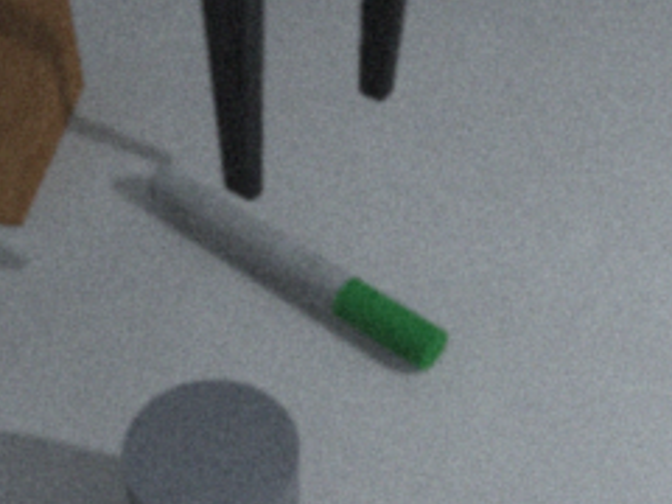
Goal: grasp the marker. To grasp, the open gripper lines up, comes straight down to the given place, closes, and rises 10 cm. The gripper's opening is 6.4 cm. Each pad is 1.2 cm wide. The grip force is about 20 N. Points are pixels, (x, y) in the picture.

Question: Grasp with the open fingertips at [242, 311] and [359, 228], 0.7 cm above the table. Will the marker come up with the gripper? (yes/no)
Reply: yes
